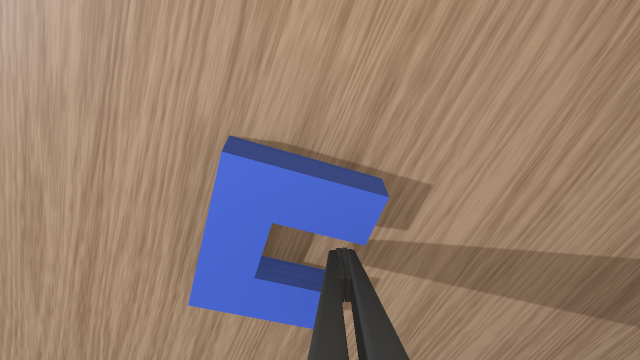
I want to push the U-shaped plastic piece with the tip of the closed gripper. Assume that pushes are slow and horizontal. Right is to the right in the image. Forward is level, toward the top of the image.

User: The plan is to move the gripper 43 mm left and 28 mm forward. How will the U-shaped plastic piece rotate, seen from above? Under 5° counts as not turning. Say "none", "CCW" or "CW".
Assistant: CCW

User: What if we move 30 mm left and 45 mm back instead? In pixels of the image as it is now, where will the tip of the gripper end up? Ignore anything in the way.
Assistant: (272, 335)
